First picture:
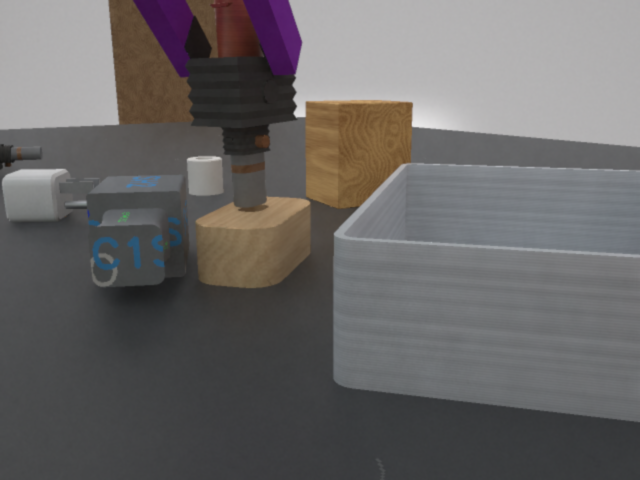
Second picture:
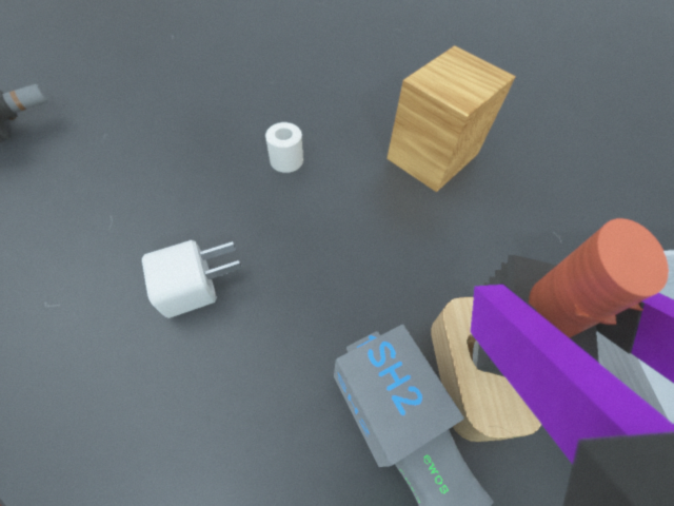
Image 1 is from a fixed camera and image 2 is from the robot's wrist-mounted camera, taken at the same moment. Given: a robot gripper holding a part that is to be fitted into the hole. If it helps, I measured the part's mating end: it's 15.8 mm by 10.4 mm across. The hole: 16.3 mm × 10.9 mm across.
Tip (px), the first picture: [250, 203]
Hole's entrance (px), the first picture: [253, 207]
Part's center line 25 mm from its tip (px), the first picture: [246, 144]
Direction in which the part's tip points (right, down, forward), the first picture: [0.03, 0.96, 0.29]
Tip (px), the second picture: [484, 355]
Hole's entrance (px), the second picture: [480, 349]
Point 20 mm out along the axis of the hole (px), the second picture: [498, 335]
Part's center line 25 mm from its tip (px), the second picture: [507, 339]
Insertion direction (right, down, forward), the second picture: [-0.03, 0.52, 0.85]
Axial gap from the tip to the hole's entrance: 2 mm
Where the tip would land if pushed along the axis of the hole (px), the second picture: [482, 356]
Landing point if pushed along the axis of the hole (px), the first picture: [250, 209]
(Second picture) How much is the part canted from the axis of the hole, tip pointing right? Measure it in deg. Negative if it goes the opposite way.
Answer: +1
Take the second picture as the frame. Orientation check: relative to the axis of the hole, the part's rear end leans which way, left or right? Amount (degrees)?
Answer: 1° left
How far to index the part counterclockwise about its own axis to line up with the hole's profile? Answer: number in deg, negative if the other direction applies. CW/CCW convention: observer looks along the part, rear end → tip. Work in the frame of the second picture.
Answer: +20
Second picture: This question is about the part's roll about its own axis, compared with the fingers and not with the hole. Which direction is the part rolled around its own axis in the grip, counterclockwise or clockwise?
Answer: Clockwise
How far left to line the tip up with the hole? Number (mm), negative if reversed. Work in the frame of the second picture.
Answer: 0
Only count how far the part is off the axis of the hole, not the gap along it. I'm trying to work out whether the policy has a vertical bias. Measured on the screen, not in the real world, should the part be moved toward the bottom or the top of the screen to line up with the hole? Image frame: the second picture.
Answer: Top
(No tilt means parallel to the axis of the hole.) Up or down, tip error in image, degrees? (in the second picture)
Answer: Up 2°
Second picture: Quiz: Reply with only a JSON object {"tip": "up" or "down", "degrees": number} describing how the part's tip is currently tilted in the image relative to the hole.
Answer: {"tip": "up", "degrees": 2}
